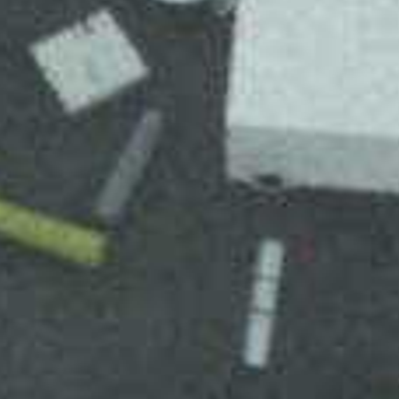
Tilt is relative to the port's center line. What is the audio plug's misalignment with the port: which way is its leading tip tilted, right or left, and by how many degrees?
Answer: Right, 4 degrees

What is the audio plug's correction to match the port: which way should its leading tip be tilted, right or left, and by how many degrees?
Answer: Left, 4 degrees

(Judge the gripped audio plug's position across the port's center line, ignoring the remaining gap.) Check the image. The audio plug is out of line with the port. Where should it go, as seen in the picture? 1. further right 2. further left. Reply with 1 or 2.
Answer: 2

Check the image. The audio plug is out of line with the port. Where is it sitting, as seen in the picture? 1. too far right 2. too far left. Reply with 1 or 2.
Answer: 1

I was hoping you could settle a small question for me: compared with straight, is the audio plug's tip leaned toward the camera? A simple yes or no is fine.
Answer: Yes

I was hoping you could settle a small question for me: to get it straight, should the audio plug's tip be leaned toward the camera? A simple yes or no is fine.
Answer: No
